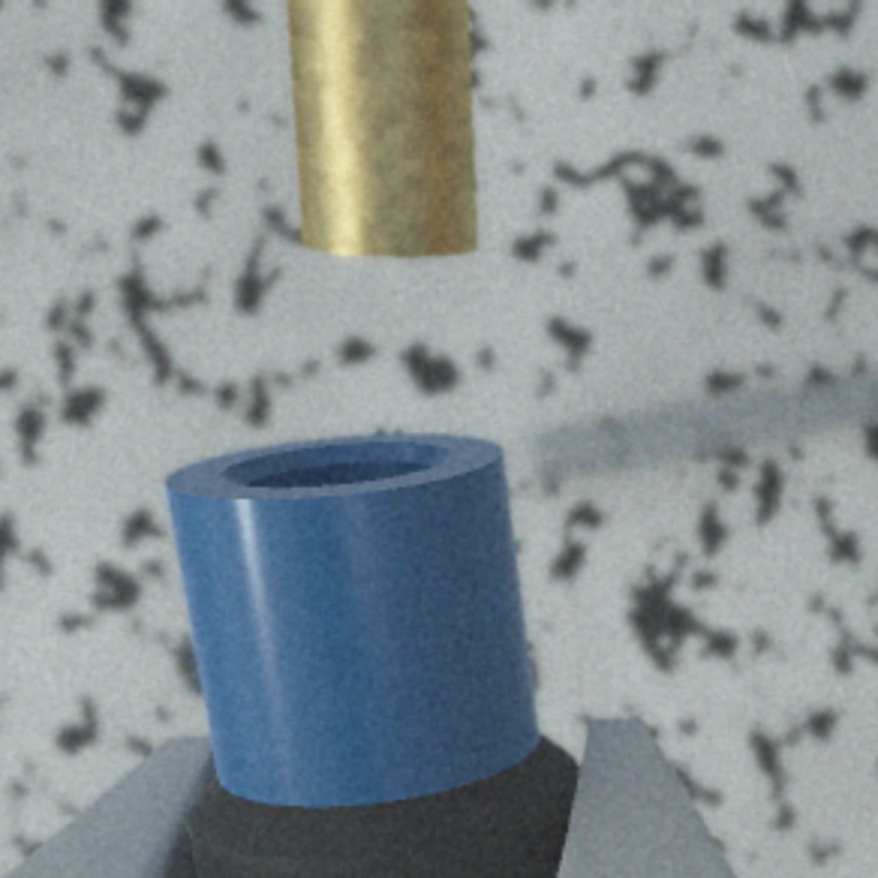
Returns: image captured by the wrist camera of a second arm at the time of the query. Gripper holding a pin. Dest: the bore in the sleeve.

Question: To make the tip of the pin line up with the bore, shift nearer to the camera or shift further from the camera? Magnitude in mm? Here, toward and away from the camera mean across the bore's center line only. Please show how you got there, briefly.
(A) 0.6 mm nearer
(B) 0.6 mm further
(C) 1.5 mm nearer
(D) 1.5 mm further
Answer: Tip at (391, 246), bore at (337, 463)
Gap along the axis ≈ 8.4 mm
Pushed straight in, it lands at (420, 449)
Its miss has a component of 6.4 px further from the camera
Scale that way ≈ 4.28 px/mm
Offset = 6.4 / 4.28 = 1.5 mm
Answer: C
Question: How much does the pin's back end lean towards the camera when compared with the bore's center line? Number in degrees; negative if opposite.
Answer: 2
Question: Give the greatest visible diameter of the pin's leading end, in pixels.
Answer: 176 px
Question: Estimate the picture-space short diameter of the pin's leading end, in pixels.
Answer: 22 px
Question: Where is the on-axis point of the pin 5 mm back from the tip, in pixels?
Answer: (384, 119)
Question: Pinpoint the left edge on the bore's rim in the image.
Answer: (237, 473)
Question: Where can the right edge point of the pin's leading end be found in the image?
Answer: (478, 247)
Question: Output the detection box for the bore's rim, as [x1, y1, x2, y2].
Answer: [238, 445, 434, 484]
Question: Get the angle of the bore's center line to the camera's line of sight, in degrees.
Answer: 80°
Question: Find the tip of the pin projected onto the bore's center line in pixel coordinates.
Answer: (304, 255)
